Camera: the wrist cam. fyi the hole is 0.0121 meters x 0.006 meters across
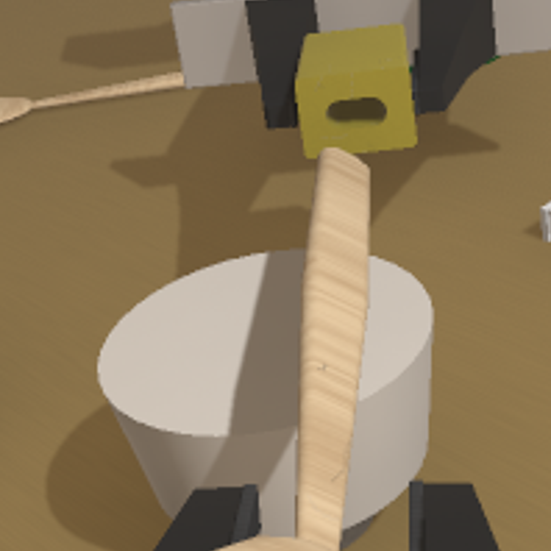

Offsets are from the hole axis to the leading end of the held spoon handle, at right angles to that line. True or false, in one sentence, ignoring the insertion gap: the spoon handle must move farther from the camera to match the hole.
False, it must not move farther from the camera.

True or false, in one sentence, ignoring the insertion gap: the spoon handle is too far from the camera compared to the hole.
True, it is too far from the camera.

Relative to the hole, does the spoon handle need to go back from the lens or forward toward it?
Forward toward the lens, 1.2 mm.

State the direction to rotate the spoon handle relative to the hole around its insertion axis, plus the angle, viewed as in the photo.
counterclockwise, 35°

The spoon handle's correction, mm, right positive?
1.8 mm

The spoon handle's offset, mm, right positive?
-1.8 mm

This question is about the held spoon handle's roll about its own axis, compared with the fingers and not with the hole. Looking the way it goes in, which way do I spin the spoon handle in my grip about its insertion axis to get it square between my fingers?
Counterclockwise

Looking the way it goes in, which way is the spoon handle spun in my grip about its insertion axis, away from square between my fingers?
Clockwise
